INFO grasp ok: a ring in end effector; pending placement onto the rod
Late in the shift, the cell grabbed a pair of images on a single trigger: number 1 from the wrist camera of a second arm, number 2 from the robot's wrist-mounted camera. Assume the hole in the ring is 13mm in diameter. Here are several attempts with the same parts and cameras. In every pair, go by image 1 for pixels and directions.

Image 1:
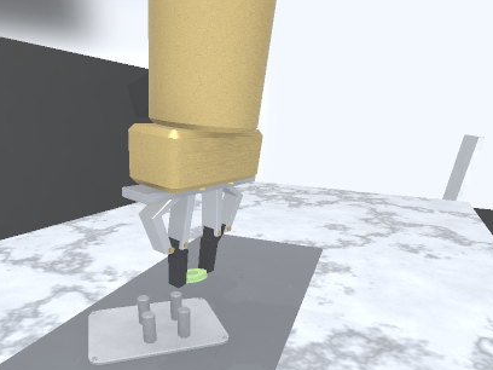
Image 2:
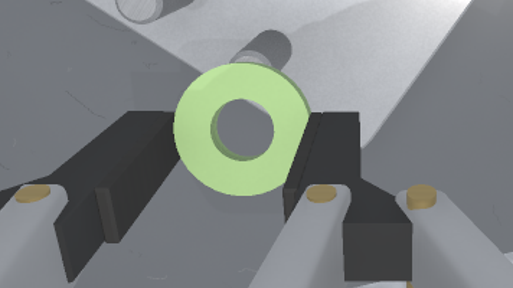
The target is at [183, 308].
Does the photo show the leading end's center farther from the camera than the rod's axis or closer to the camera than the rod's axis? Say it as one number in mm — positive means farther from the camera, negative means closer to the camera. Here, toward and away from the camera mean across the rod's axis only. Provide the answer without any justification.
2.7
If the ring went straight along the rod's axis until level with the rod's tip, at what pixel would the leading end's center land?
[191, 307]

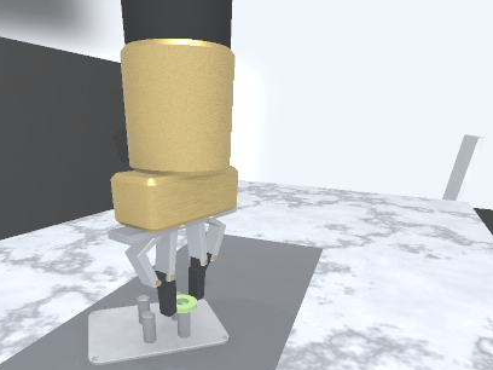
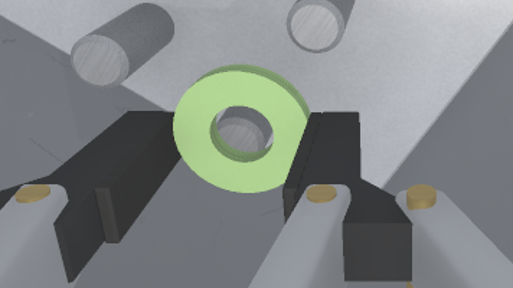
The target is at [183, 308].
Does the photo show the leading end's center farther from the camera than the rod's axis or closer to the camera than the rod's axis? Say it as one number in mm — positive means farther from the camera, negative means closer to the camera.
5.2
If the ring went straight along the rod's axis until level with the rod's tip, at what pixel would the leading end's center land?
[181, 306]

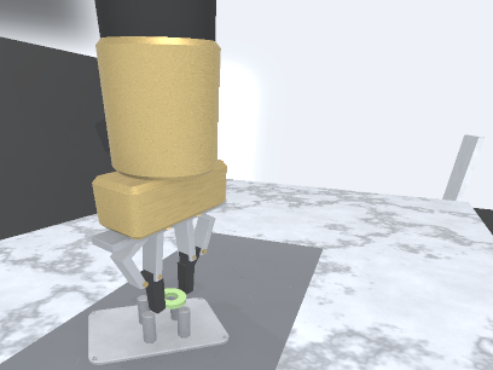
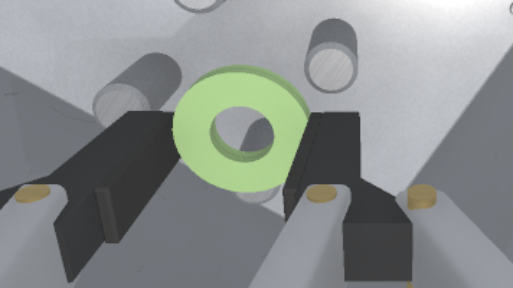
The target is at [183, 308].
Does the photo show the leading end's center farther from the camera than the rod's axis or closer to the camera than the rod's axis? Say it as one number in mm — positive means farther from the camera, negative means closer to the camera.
10.7
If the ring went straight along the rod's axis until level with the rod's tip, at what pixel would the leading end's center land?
[171, 303]

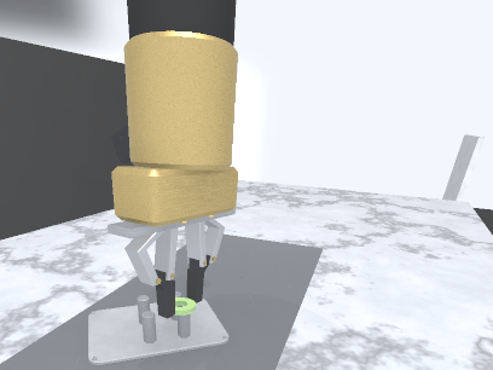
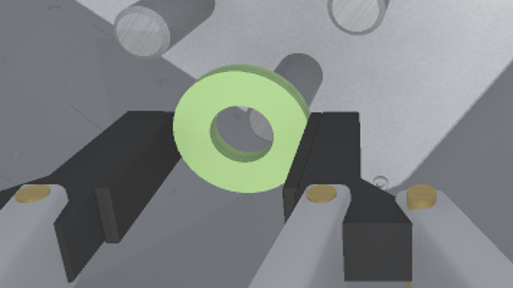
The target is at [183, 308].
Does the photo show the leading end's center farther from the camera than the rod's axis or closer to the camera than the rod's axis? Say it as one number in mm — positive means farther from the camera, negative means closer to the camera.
-3.2
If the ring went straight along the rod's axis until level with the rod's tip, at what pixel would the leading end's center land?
[180, 310]

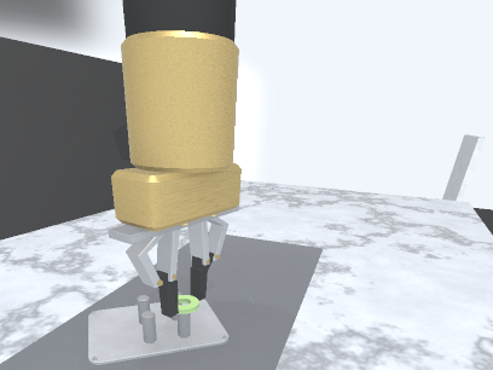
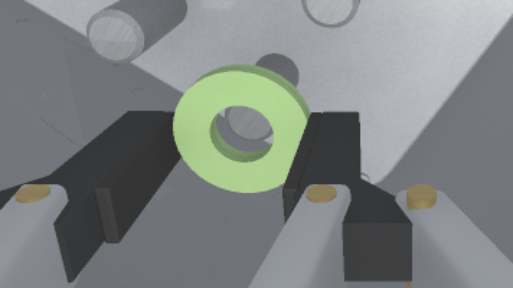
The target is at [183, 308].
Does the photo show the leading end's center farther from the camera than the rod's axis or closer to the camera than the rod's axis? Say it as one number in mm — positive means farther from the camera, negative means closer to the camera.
0.0
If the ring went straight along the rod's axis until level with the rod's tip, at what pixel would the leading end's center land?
[183, 308]
